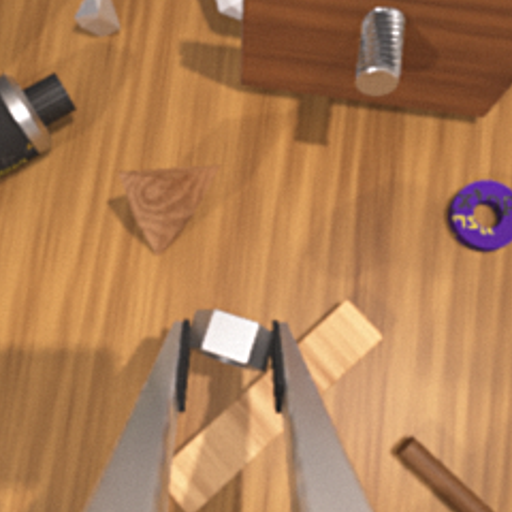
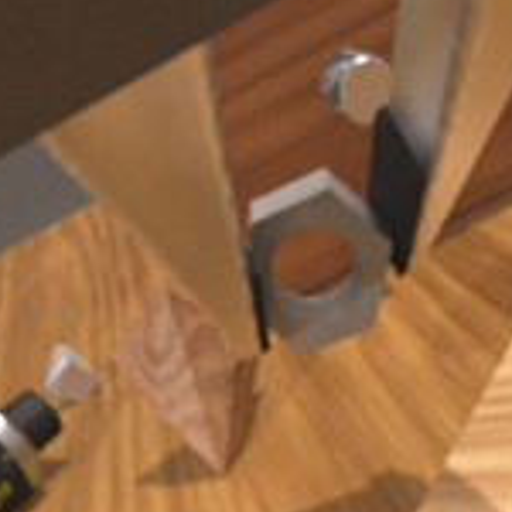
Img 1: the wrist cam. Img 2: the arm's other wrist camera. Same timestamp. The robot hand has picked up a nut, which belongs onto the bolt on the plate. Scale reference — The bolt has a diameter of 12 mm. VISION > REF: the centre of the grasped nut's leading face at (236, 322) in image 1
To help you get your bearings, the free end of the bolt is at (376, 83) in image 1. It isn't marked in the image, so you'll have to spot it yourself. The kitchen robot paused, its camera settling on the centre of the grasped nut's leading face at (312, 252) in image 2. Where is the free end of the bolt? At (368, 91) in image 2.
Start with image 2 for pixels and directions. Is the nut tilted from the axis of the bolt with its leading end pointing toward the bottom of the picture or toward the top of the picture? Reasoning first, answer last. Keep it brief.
Leading end at (312, 252)
10 mm back along its center line: (315, 276)
If it were straight, that would be at (327, 271)
The difference has a component of 5.5 px toward the bottom of the picture
At about 7.78 px/mm, that's 5.5 / 7.78 = 0.7 mm
Its back end leans asin(0.7 / 10) = 4° that way, so its leading end points toward the top of the picture
Final answer: up
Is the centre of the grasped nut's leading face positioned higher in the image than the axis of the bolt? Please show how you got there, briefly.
Leading end at (312, 252), bolt at (368, 91)
Gap along the axis ≈ 71.2 mm
Pushed straight on, it lands at (245, 166)
Its miss has a component of 71.6 px toward the bottom of the picture
Scale that way ≈ 5.72 px/mm
Offset = 71.6 / 5.72 = 12.5 mm
Final answer: no
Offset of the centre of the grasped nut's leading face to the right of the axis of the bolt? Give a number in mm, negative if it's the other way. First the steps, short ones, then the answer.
Leading end at (312, 252), bolt at (368, 91)
Gap along the axis ≈ 71.2 mm
Pushed straight on, it lands at (245, 166)
Its miss has a component of 122.5 px to the left
Scale that way ≈ 4.69 px/mm
Offset = 122.5 / 4.69 = 26.1 mm
Final answer: -26.1
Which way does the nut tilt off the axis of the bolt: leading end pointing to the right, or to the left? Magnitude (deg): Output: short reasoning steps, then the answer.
Leading end at (312, 252)
10 mm back along its center line: (315, 276)
If it were straight, that would be at (327, 271)
The difference has a component of 11.3 px to the left
At about 7.05 px/mm, that's 11.3 / 7.05 = 1.6 mm
Its back end leans asin(1.6 / 10) = 9° that way, so its leading end points to the right
Final answer: right, 9 degrees
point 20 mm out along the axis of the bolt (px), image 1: (369, 151)
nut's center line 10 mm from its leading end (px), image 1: (224, 358)
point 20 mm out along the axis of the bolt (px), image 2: (394, 103)
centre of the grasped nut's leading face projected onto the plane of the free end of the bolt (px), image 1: (272, 73)
